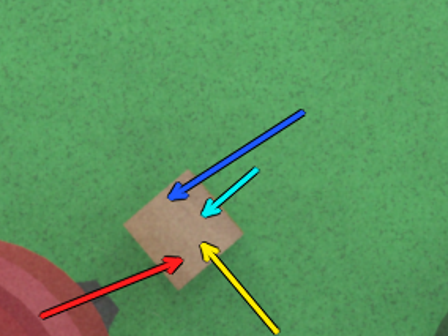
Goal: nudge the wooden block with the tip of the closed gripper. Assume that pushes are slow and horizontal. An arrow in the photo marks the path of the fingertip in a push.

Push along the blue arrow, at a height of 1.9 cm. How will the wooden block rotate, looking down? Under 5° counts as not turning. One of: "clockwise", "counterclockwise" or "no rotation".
counterclockwise

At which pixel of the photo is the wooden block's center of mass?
[186, 228]
